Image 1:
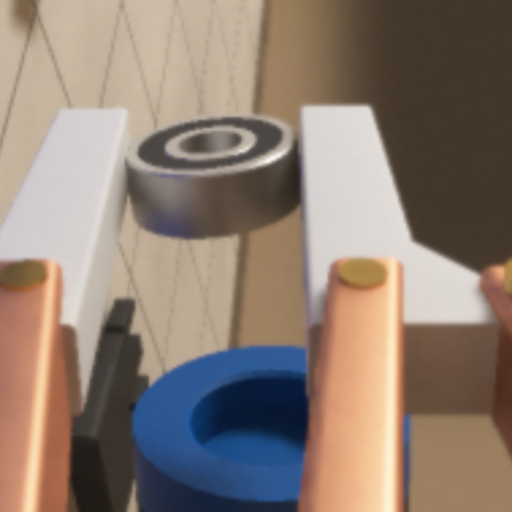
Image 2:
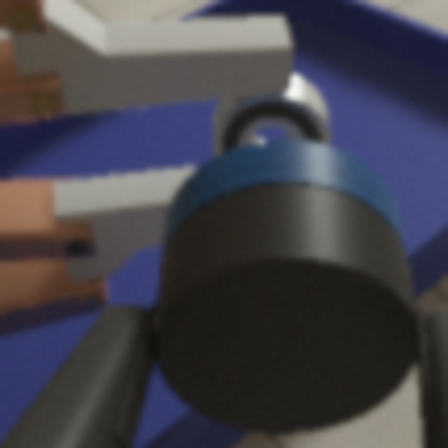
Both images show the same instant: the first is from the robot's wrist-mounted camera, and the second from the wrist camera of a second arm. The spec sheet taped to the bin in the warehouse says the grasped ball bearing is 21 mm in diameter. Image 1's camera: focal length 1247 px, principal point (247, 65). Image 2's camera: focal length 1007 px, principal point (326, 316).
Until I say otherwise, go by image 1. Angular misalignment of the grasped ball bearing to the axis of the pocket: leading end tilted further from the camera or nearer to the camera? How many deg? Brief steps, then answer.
Leading end at (217, 202)
10 mm back along its center line: (208, 125)
If it were straight, that would be at (215, 125)
The difference has a component of 0.1 px further from the camera
At about 2.77 px/mm, that's 0.1 / 2.77 = 0.0 mm
Its back end leans asin(0.0 / 10) = 0° that way
=> 0°
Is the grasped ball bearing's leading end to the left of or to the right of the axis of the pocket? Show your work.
Leading end at (217, 202), pocket at (271, 414)
Gap along the axis ≈ 30.4 mm
Pushed straight in, it lands at (223, 421)
Its miss has a component of 48.5 px to the left
Scale that way ≈ 7.69 px/mm
Offset = 48.5 / 7.69 = 6.3 mm
=> Left
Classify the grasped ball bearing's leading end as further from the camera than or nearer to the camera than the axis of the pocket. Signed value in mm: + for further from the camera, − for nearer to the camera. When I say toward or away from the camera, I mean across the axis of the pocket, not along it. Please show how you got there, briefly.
Image 1: leading end at (217, 202), pocket at (271, 414)
Image 2: leading end at (271, 146), pocket at (283, 236)
Let g be the gap along the axis, d the offset away from image 1's camera, and s the offset to the right in image 1
s ≈ -6.3 mm
In image 1 it looks 25.0 mm out along the axis: 0.85 g + 0.53 d + 0.01 s = 25.0
In image 2 it looks -1.4 mm across the axis (right is positive): 1.0 d + 0.03 s = -1.4
Solving: g = 30.2 mm, d = -1.2 mm
=> -1.2
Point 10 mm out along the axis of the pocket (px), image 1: (270, 345)
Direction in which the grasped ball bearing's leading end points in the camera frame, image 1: [0.10, 0.95, 0.28]
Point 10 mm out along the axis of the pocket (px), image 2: (281, 193)
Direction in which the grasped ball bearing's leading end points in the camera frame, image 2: [0.05, 0.67, -0.74]
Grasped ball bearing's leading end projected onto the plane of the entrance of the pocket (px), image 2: (275, 267)
